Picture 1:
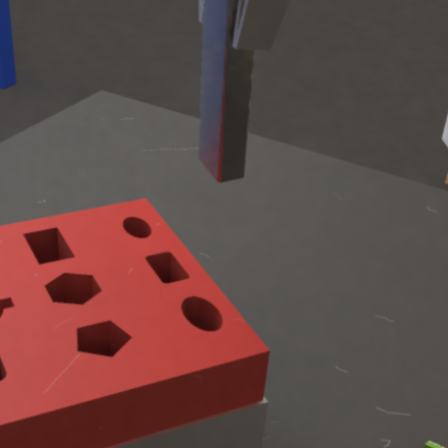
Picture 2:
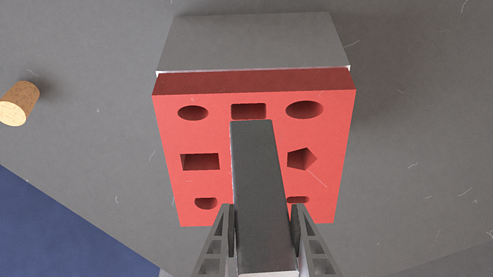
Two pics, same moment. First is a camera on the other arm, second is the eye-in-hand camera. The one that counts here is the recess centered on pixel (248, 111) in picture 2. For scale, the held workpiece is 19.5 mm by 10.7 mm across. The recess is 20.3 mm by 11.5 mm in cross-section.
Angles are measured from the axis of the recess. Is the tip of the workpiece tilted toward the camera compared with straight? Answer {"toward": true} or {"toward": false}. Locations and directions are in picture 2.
{"toward": true}
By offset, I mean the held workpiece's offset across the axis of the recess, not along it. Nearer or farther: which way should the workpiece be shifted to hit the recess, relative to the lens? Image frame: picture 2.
Farther
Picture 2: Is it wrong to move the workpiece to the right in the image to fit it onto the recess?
Yes
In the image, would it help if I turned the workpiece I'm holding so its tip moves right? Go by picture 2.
Yes
